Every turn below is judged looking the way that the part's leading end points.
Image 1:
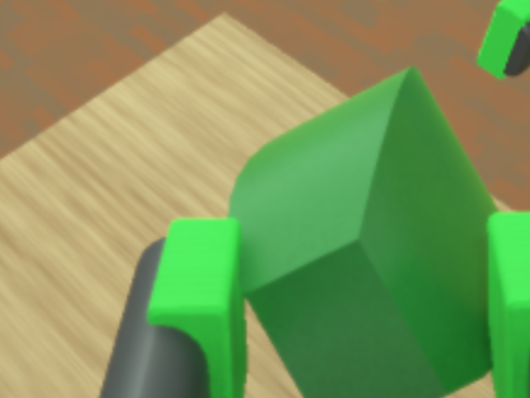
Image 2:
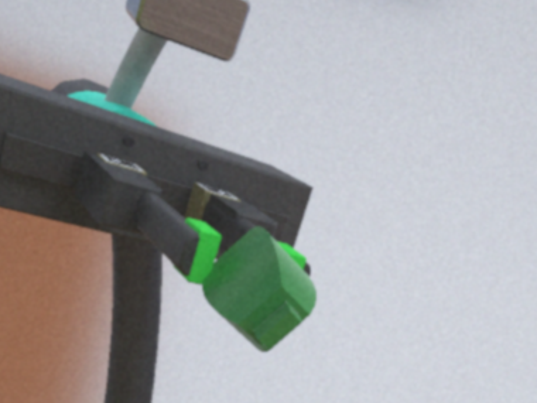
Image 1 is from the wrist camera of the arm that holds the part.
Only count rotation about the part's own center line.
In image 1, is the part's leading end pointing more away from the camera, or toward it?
Away
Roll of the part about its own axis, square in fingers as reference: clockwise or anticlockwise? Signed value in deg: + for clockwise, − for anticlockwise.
-29
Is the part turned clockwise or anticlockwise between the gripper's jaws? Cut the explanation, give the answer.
Anticlockwise
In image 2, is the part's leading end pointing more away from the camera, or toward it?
Toward
